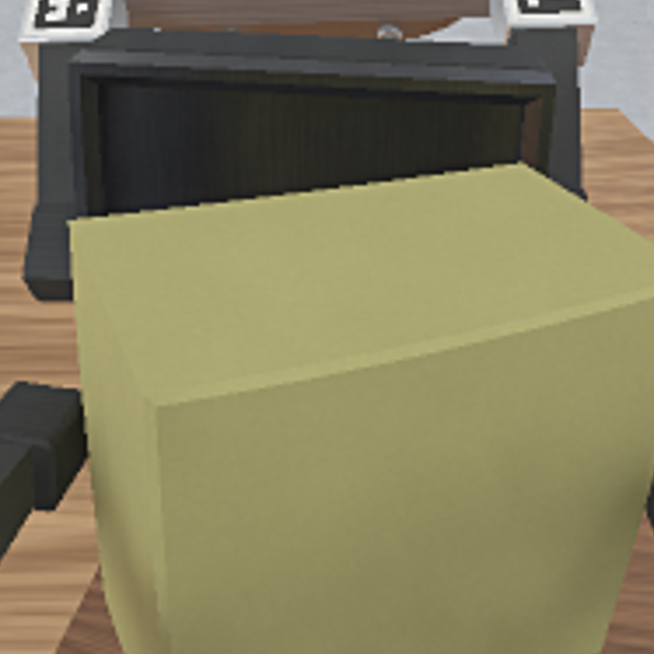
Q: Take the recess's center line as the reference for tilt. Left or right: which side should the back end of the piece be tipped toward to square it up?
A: Left
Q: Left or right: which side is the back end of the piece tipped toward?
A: Right
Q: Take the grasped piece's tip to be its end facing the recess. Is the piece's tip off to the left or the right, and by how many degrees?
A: The left, 28°
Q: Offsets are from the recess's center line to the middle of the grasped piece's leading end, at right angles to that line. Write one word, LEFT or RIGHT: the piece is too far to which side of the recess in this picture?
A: RIGHT
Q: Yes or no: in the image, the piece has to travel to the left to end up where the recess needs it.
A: Yes
